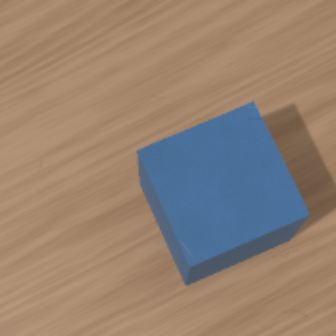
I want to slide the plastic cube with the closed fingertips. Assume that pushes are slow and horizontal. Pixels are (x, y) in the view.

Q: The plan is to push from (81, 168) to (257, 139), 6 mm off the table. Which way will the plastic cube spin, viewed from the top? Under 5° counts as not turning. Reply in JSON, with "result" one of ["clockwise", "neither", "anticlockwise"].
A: {"result": "clockwise"}
